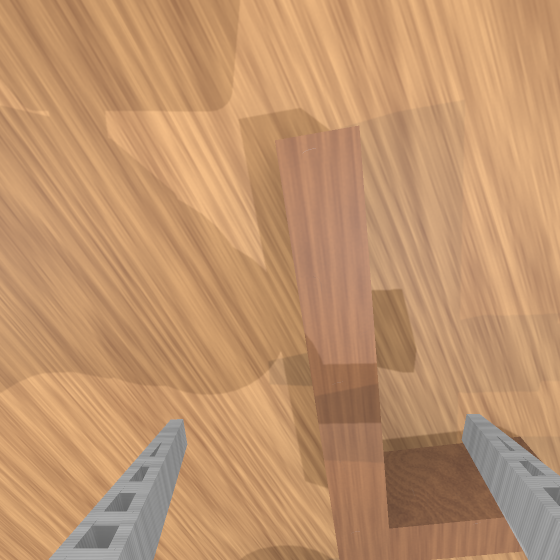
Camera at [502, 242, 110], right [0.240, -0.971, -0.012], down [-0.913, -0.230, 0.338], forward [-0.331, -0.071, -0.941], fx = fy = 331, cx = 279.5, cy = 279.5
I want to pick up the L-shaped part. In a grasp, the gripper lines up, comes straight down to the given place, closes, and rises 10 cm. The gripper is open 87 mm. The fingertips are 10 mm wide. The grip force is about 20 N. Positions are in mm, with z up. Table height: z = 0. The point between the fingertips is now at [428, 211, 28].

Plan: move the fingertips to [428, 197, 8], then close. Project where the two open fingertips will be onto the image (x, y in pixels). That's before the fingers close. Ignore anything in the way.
[236, 398] and [471, 394]

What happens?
It's held firmly, and lifts cleanly.
